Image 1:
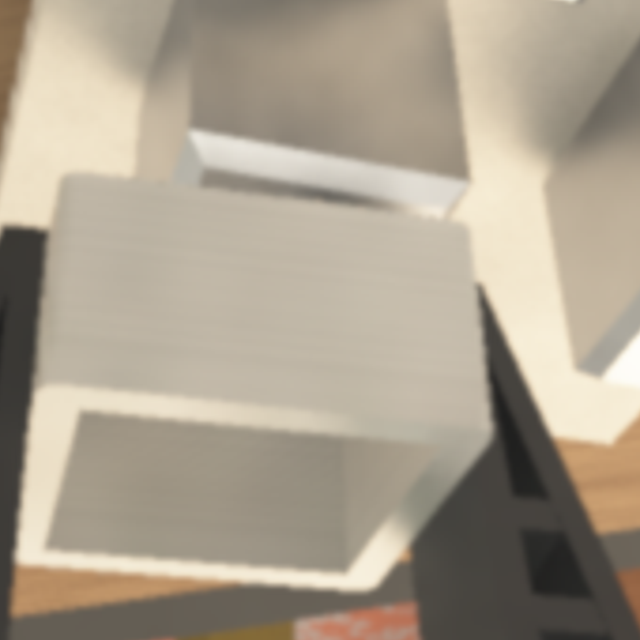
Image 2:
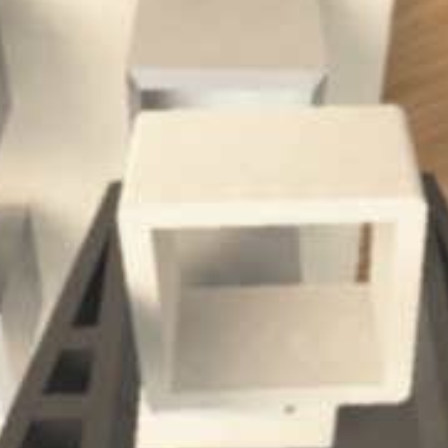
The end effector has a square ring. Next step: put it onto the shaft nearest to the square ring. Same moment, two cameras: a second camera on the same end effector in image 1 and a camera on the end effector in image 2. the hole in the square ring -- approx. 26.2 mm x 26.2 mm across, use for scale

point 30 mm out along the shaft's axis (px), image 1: (298, 569)
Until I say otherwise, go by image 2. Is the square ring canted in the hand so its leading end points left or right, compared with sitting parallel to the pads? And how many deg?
0°
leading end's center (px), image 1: (232, 302)
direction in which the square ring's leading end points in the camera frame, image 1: [-0.01, -0.81, 0.59]
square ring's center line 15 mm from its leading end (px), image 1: (229, 464)
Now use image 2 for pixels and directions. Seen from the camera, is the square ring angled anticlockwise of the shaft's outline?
Yes
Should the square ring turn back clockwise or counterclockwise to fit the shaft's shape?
clockwise
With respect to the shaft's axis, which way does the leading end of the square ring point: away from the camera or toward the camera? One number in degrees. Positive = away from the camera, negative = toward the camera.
4
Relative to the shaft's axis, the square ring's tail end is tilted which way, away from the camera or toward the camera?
toward
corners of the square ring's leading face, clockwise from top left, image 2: (134, 110), (405, 103), (391, 298), (158, 306)
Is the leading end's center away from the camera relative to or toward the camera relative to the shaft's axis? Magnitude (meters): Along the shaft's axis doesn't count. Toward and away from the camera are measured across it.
away, 0.0031 m
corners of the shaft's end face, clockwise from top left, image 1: (205, 166), (445, 209), (364, 343), (149, 310)
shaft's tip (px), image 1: (291, 261)
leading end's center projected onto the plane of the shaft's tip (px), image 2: (272, 173)
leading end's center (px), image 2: (273, 212)
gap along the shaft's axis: 0.0077 m
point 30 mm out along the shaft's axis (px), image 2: (221, 332)
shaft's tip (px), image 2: (225, 156)
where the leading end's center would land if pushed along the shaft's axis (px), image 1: (232, 231)
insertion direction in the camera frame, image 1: [-0.02, -0.77, 0.64]
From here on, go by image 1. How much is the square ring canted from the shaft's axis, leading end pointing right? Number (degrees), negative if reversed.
1
